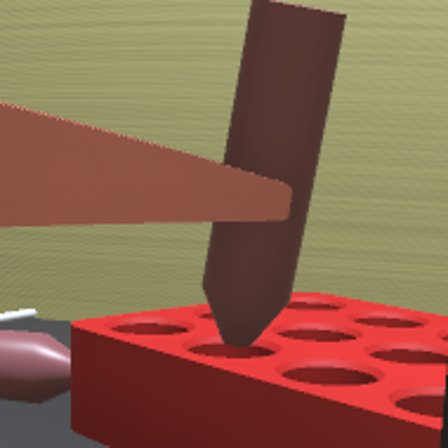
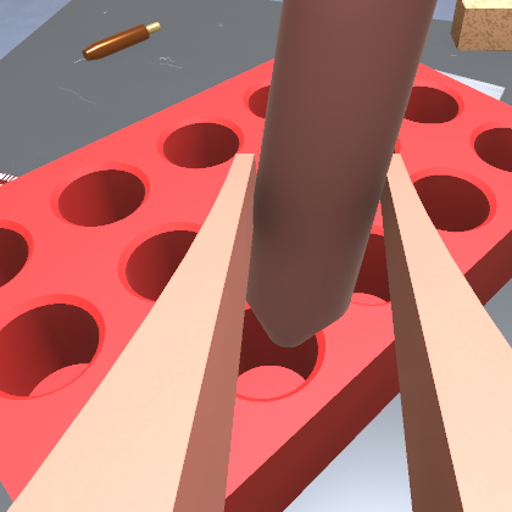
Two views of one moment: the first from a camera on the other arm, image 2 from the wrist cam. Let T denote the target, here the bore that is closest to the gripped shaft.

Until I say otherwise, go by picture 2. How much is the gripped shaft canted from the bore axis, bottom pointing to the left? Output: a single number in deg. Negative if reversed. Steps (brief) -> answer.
Bottom at (286, 333)
50 mm back along its center line: (319, 183)
If it were straight, that would be at (283, 200)
The difference has a component of 37.2 px to the right
At about 4.44 px/mm, that's 37.2 / 4.44 = 8.4 mm
Its upper end leans asin(8.4 / 50) = 10° that way, so its bottom points to the left
So: 10
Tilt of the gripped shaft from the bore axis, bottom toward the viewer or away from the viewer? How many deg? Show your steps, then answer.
If it were straight, the gripped shaft would be seen about 35° from end-on
It's seen about 43° from end-on
Its upper end leans 43 - 35 = 8° away from the viewer, so its bottom points toward the viewer
So: 8° toward
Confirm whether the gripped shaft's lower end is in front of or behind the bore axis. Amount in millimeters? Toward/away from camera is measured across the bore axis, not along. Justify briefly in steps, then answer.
Picture 2: bottom at (286, 333), bore at (264, 345)
Picture 1: bottom at (236, 341), bore at (231, 346)
Let g be the gap along the axis, d the offset away from picture 2's camera, and s the offset to the right in picture 2
s ≈ 6.0 mm
In picture 2 it looks 2.7 mm out along the axis: 0.55 g + 0.83 d - 0.03 s = 2.7
In picture 1 it looks 1.9 mm out along the axis: 0.98 g + 0.01 d - 0.21 s = 1.9
Solving: g = 3.2 mm, d = 1.3 mm
So: 1.3 mm behind
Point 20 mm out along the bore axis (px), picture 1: (233, 287)
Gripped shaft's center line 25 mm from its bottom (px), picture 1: (250, 268)
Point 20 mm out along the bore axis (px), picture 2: (262, 300)
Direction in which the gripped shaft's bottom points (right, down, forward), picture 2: [-0.18, 0.82, 0.54]
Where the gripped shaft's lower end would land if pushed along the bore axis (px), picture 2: (286, 340)
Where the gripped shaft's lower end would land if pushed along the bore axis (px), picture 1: (236, 350)
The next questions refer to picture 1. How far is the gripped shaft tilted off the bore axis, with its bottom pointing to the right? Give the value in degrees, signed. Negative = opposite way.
-8
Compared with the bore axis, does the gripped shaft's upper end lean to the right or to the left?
Right
